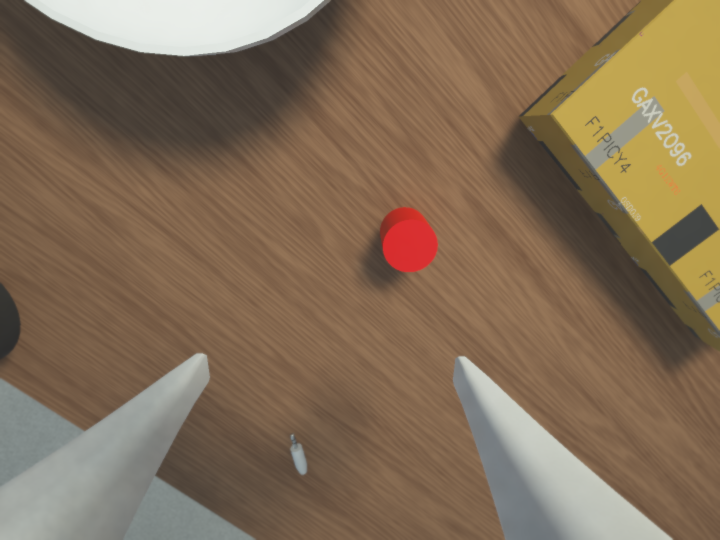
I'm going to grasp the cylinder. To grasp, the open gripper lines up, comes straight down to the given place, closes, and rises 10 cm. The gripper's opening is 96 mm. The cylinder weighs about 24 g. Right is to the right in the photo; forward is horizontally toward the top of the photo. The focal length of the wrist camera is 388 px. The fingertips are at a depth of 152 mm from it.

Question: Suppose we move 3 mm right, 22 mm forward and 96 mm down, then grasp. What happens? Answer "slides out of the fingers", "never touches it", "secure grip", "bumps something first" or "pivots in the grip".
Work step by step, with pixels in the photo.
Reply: Open fingertips: (267, 242) and (426, 244)
Their height above the table: 20 mm
Way in: a finger hits the cylinder at (433, 242).
Answer: bumps something first

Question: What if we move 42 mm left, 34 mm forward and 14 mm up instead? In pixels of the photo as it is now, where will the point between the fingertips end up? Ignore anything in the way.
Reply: (197, 305)
